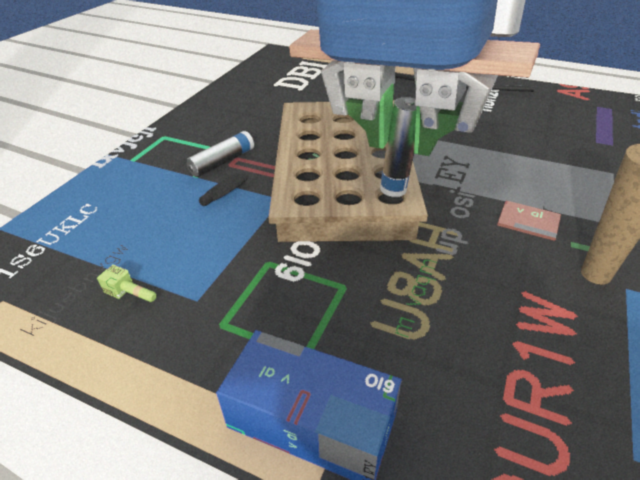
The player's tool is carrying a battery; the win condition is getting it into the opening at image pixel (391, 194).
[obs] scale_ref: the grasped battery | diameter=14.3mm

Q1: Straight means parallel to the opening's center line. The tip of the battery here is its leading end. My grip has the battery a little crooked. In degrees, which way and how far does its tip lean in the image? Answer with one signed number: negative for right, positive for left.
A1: 4°
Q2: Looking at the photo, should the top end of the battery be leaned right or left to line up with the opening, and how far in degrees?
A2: Left, 4°
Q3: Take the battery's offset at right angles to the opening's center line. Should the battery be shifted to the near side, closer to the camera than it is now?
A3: No
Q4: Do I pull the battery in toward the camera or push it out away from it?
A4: Push it out away from the camera, 11.5 mm.
